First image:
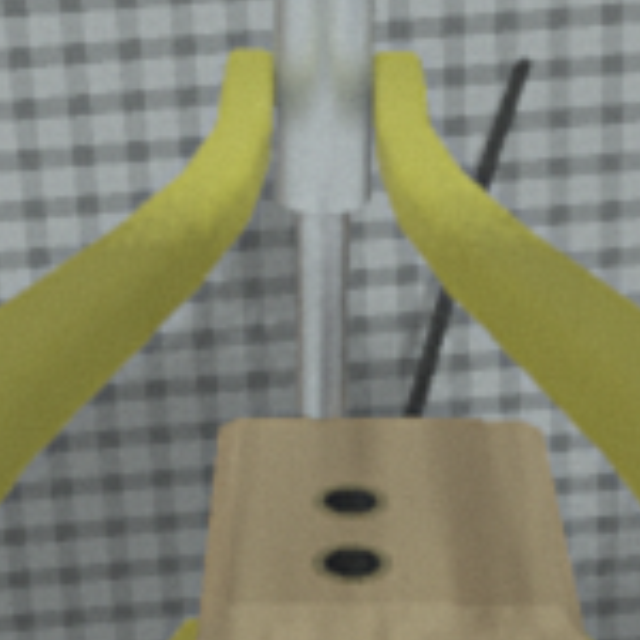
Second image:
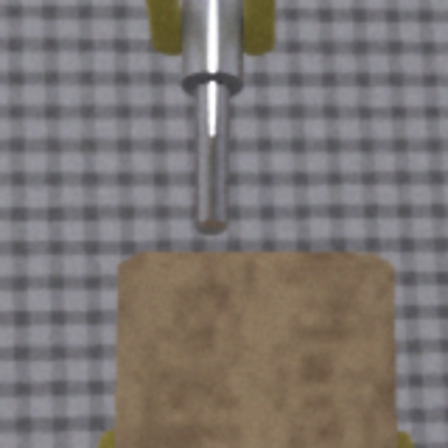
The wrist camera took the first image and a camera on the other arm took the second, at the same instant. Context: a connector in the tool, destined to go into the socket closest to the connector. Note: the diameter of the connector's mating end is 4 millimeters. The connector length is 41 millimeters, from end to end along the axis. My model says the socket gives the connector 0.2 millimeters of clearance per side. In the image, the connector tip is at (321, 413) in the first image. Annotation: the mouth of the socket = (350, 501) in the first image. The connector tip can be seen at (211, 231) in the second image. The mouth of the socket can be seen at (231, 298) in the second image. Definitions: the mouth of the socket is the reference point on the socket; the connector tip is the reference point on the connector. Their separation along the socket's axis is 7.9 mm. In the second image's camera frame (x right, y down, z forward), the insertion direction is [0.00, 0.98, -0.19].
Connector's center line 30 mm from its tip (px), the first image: (324, 42)
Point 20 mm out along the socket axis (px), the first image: (353, 266)
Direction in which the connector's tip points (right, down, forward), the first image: [0.00, 0.95, 0.32]
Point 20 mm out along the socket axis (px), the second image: (232, 134)
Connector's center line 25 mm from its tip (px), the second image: (212, 30)
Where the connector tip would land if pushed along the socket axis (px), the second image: (210, 297)
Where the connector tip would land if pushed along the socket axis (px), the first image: (321, 504)

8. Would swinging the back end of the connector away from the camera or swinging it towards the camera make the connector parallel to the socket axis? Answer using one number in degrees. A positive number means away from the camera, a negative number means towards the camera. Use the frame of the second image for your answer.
0

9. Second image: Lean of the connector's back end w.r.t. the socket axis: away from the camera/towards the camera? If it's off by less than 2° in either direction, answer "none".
none
